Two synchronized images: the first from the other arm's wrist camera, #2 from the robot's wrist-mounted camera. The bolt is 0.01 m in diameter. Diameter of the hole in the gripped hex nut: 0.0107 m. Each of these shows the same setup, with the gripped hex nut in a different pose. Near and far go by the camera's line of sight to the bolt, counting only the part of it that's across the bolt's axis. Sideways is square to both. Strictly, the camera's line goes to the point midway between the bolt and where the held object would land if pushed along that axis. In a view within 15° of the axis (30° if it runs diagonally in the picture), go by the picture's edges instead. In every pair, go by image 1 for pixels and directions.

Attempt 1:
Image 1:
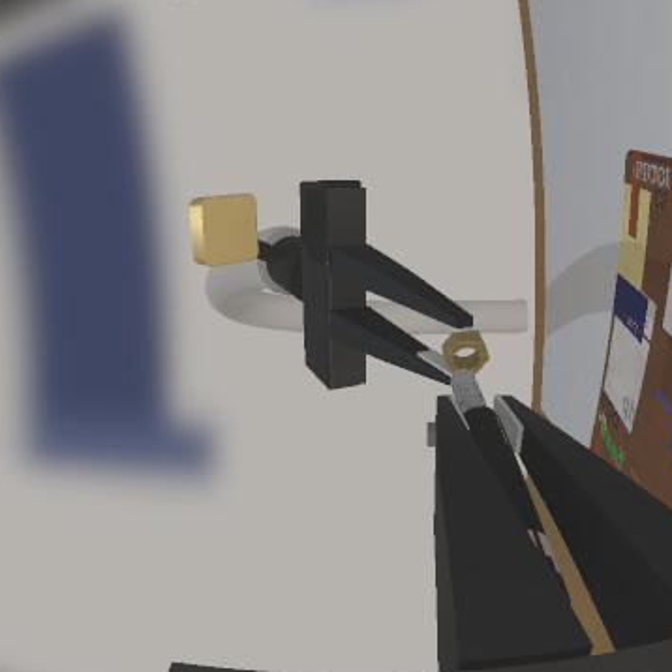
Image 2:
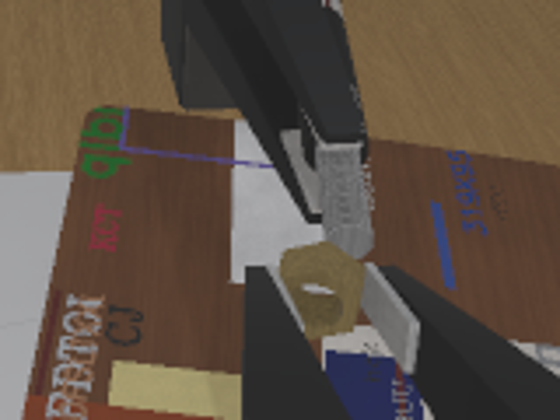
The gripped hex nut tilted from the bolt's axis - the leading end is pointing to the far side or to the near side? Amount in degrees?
Far side, 10°
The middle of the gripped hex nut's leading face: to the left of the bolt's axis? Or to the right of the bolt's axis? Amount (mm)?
Right, 4.5 mm
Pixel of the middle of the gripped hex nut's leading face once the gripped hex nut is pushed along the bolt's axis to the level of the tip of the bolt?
[470, 367]

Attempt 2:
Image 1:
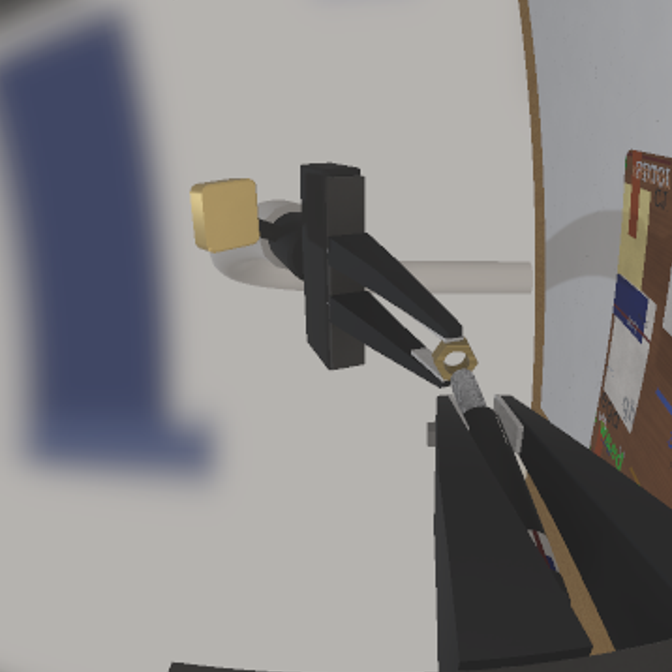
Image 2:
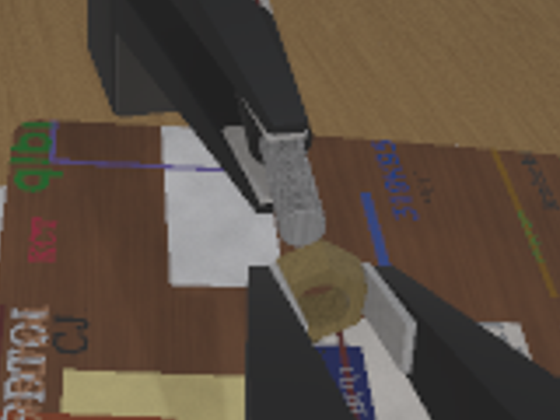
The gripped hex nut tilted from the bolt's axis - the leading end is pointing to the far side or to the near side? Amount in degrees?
0°
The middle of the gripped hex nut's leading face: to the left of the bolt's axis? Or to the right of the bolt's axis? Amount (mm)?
0.0 mm
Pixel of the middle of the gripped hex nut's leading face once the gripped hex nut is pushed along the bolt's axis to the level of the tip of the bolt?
[462, 379]

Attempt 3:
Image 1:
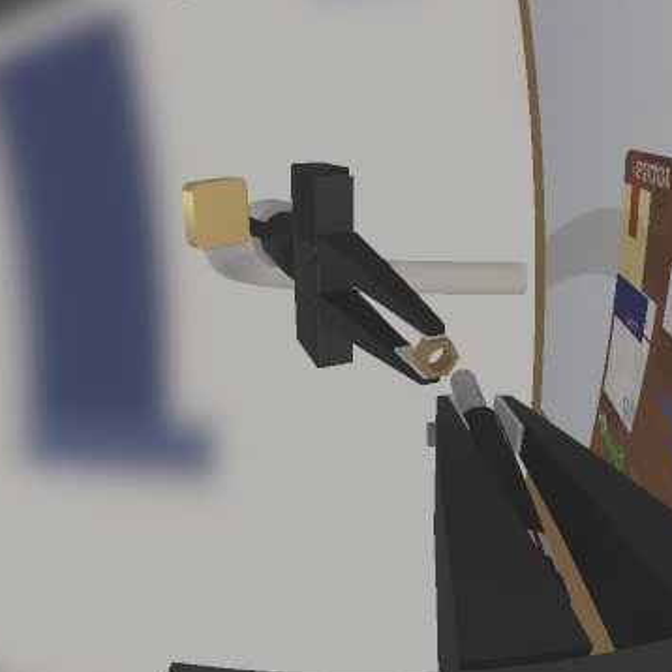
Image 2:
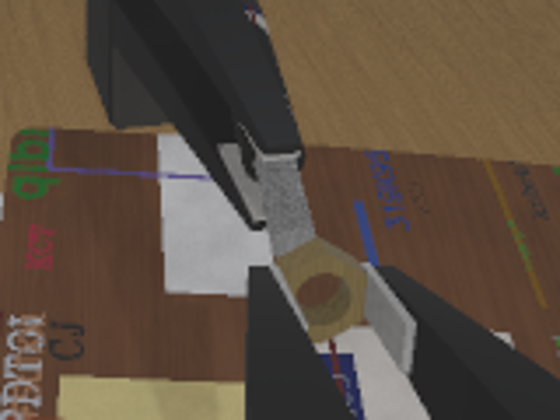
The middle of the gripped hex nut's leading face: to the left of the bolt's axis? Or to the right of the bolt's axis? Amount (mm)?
Left, 5.9 mm
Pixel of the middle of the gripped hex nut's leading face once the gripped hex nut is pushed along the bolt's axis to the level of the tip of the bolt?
[446, 380]

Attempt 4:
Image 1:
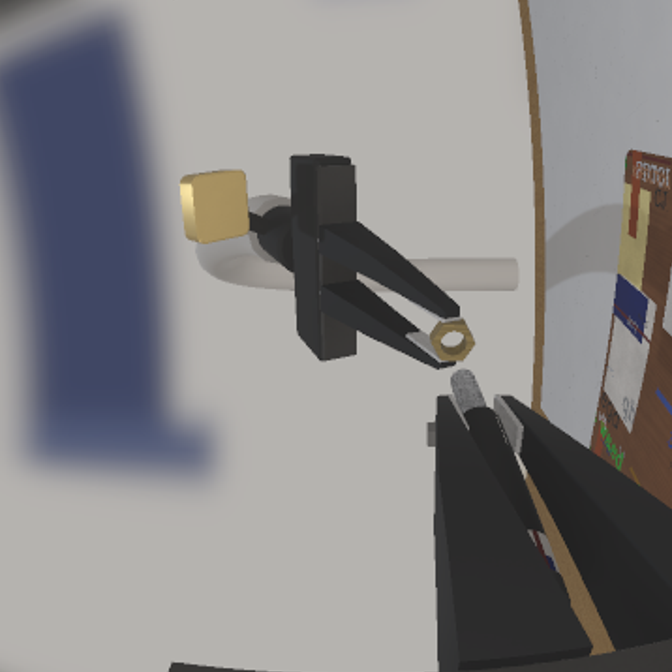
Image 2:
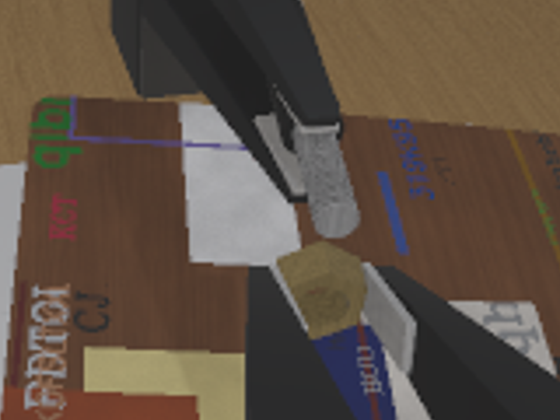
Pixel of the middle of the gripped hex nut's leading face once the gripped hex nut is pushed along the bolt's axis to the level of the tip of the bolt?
[460, 362]

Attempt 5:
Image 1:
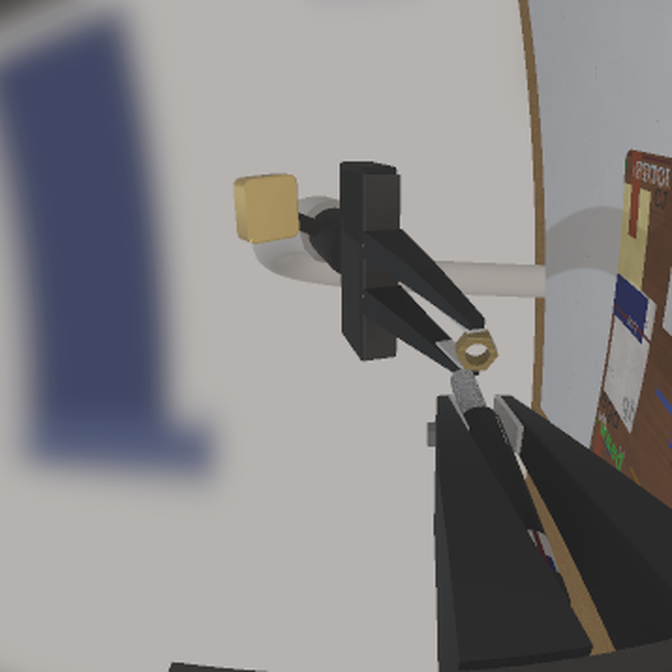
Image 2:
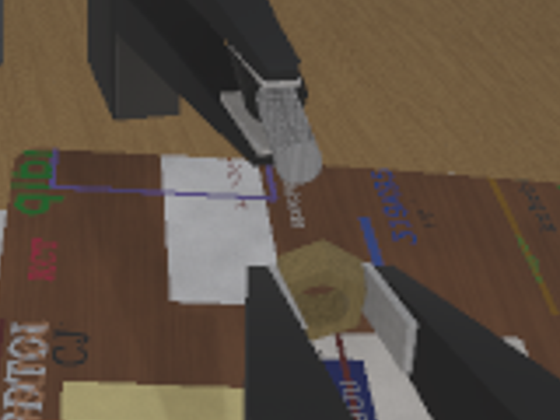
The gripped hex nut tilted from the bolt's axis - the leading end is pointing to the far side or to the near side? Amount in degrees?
Far side, 2°
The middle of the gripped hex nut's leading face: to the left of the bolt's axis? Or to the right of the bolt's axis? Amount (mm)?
Right, 9.4 mm
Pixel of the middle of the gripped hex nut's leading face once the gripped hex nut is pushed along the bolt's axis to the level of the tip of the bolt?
[489, 380]
